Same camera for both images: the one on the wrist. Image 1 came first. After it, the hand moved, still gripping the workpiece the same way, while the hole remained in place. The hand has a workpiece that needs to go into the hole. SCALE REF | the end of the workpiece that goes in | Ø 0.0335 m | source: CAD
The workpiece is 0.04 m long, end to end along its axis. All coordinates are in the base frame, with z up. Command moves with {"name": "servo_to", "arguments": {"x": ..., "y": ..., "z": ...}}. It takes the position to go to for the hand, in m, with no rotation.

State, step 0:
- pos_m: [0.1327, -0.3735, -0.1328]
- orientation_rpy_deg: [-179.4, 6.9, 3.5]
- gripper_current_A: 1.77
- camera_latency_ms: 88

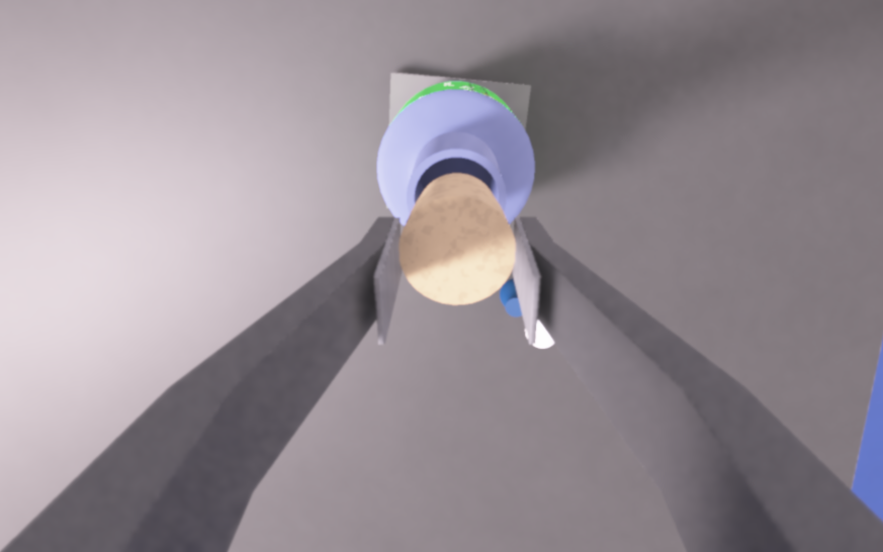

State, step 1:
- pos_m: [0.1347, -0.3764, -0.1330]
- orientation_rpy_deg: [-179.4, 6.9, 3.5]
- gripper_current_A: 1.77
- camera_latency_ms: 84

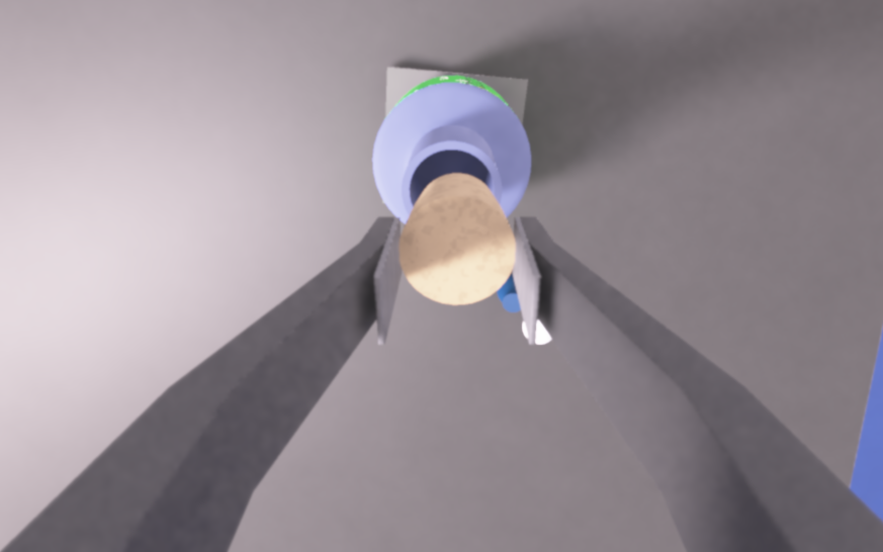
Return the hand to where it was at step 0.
{"name": "servo_to", "arguments": {"x": 0.1327, "y": -0.3735, "z": -0.1328}}
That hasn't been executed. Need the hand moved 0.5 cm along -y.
{"name": "servo_to", "arguments": {"x": 0.1347, "y": -0.3814, "z": -0.1330}}
